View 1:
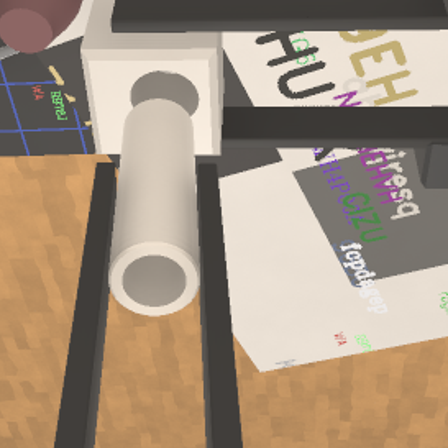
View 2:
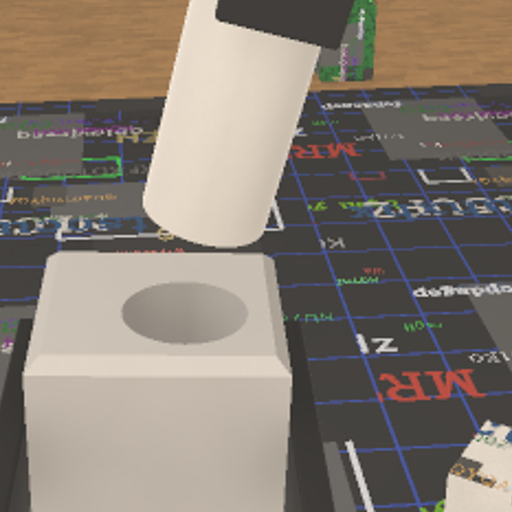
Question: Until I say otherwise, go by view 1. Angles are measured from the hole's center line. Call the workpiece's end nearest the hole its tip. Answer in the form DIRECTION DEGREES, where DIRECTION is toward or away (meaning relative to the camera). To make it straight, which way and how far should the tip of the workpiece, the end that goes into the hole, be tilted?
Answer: toward 13

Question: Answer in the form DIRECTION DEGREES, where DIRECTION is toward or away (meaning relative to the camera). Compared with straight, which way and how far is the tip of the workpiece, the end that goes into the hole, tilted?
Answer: away 13

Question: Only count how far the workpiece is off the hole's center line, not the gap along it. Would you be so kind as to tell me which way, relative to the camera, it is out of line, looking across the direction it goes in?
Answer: Toward the camera

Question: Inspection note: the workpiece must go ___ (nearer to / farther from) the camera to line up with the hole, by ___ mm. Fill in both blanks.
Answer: Farther from, 1.9 mm

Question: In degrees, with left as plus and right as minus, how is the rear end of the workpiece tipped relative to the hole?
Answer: -3°

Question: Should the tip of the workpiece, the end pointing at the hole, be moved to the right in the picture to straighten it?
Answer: Yes

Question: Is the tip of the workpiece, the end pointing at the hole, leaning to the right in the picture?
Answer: No
